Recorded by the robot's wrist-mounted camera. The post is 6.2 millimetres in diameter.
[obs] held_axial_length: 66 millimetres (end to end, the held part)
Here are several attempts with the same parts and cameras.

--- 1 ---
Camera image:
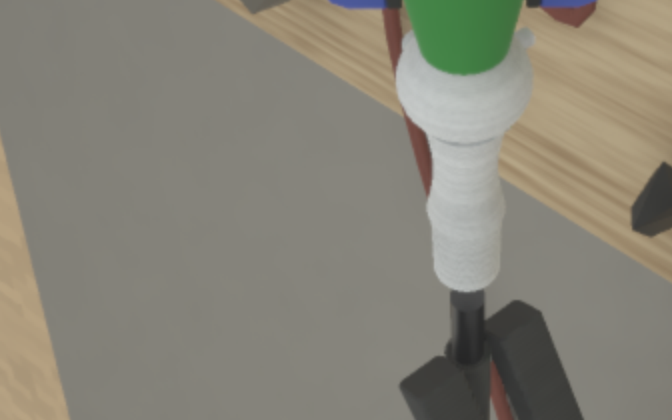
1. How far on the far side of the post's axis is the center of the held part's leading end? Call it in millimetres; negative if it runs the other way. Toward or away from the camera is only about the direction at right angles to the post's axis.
0.0
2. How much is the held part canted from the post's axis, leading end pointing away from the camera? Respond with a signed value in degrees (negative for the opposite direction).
0
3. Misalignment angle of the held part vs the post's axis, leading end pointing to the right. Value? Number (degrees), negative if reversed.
0
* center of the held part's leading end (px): (466,264)
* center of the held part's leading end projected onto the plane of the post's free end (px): (467,296)
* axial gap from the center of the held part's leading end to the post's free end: 10.4 mm

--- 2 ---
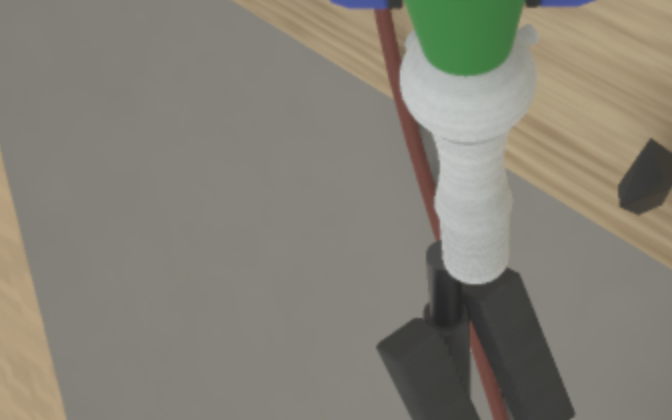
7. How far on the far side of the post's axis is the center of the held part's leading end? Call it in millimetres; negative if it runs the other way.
-4.1
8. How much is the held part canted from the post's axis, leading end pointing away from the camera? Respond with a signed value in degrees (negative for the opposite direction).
2
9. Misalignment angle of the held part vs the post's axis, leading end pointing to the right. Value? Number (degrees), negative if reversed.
1
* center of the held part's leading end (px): (476,256)
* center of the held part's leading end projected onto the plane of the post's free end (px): (476,274)
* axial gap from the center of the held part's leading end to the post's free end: 5.6 mm
